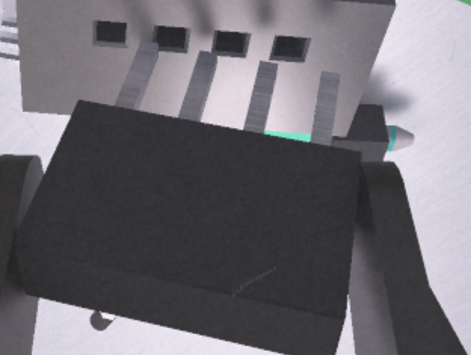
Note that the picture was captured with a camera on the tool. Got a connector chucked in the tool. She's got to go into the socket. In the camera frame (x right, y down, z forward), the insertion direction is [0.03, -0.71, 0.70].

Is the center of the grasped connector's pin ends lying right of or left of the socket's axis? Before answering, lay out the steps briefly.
Leading end at (238, 63), socket at (200, 42)
Gap along the axis ≈ 3.0 mm
Pushed straight in, it lands at (237, 47)
Its miss has a component of 36.5 px right
Scale that way ≈ 7.49 px/mm
Offset = 36.5 / 7.49 = 4.9 mm
Final answer: right
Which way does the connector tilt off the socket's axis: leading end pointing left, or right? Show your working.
Leading end at (238, 63)
30 mm back along its center line: (186, 251)
If it were straight, that would be at (245, 270)
The difference has a component of 58.7 px left
At about 9.47 px/mm, that's 58.7 / 9.47 = 6.2 mm
Its rear end leans asin(6.2 / 30) = 12° that way, so its leading end points right
Final answer: right
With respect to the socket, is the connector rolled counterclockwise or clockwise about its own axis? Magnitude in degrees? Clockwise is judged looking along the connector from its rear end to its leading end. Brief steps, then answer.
Across its leading end, its midline runs from (141, 46) to (339, 80)
Matched to the socket, that would run from (141, 40) to (337, 87)
So it's rolled about 5° counterclockwise
Final answer: counterclockwise, 5°
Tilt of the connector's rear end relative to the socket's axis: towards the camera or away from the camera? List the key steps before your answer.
If it were straight, the connector would be seen about 47° from end-on
It's seen about 43° from end-on
Its rear end leans 47 - 43 = 4° towards the camera, so its leading end points away from the camera
Final answer: towards
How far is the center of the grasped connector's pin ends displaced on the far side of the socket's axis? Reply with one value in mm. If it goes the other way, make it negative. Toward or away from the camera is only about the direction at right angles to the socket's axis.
1.1
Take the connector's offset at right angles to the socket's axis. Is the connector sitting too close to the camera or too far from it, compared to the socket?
Too far
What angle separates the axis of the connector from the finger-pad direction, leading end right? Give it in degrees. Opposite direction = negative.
12
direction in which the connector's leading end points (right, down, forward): [0.24, -0.64, 0.73]
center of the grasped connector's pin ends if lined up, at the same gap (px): (200, 58)
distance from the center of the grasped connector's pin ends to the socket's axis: 5.0 mm
